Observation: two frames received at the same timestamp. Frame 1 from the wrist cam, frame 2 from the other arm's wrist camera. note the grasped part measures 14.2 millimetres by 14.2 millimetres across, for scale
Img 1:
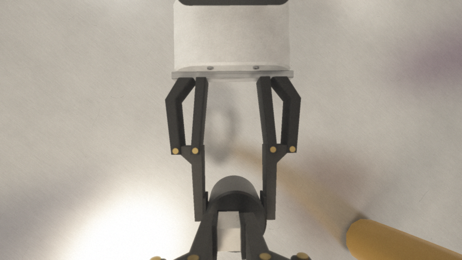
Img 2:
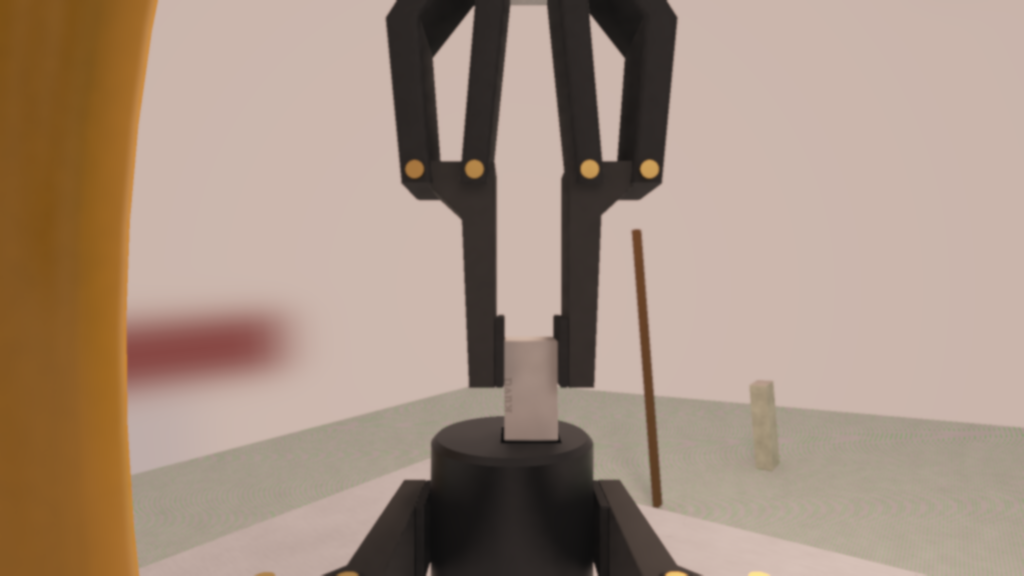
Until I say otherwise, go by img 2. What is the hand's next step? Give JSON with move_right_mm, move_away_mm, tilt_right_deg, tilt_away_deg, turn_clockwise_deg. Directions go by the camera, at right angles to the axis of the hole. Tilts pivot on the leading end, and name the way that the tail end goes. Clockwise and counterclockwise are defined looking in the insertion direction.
{"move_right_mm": 0.0, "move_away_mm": 0.0, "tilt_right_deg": 0, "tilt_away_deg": 0, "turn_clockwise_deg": 0}
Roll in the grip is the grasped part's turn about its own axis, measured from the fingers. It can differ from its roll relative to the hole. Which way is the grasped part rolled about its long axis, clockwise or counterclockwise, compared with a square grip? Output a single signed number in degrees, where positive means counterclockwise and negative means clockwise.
0
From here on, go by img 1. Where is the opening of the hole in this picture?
(228, 221)
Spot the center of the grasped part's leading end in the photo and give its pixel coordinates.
(228, 221)
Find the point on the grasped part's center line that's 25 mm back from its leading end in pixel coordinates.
(228, 238)
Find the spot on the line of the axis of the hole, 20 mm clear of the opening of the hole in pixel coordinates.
(228, 234)
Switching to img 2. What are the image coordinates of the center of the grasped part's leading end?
(530, 433)
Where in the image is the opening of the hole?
(530, 434)
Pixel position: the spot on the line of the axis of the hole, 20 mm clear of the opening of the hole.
(530, 363)
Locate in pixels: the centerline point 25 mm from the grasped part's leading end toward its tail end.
(530, 343)
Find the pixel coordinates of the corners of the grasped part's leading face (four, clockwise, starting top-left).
(505, 426), (553, 426), (557, 440), (504, 440)
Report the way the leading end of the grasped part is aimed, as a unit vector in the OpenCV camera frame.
[0.00, 1.00, -0.02]
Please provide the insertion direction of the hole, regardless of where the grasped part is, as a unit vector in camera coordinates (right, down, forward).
[0.00, 1.00, -0.02]
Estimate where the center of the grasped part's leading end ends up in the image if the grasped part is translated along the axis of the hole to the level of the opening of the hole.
(530, 434)
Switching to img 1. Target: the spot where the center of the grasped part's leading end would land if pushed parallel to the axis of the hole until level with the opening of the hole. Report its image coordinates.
(228, 221)
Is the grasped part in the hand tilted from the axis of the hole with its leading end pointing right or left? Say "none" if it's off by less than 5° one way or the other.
none
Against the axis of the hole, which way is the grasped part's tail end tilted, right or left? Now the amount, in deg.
0°
